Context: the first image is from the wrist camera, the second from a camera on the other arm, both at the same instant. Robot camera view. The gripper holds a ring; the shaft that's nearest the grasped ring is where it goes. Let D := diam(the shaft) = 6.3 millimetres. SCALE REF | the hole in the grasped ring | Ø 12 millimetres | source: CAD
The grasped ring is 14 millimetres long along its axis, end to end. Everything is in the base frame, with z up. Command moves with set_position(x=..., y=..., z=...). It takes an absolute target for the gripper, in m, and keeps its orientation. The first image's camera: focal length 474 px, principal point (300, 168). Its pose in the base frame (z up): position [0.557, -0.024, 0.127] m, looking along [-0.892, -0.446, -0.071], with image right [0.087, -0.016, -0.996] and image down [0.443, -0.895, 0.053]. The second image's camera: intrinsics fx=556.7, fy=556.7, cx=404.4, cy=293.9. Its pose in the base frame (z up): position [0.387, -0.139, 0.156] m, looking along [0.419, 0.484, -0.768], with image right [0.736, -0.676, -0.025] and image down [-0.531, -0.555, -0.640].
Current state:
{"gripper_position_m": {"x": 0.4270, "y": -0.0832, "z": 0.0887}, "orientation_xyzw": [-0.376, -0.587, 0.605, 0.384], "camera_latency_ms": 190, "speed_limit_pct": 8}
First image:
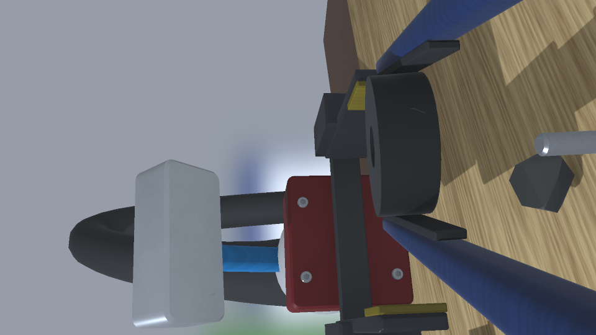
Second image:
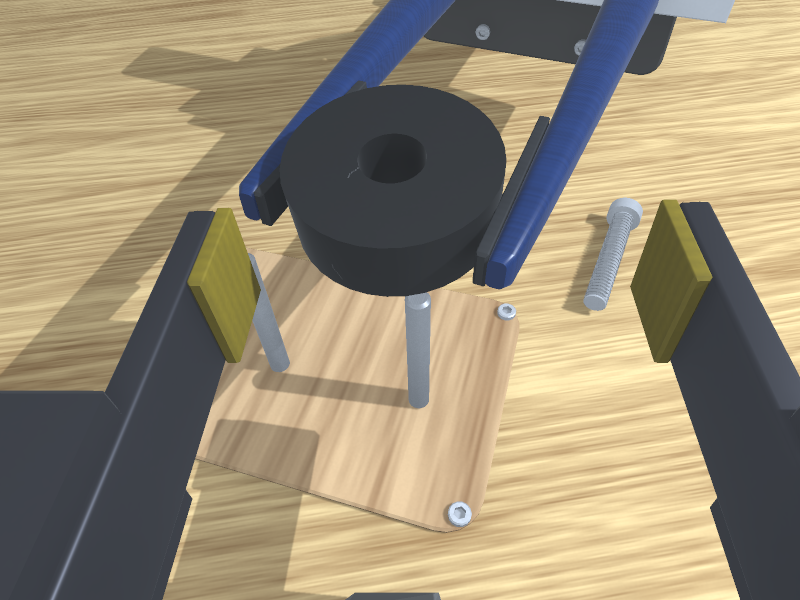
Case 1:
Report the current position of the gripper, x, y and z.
{"x": 0.4270, "y": -0.0832, "z": 0.0887}
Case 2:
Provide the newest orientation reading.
[-0.376, -0.587, 0.605, 0.384]
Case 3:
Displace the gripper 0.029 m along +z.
set_position(x=0.4270, y=-0.0832, z=0.1177)
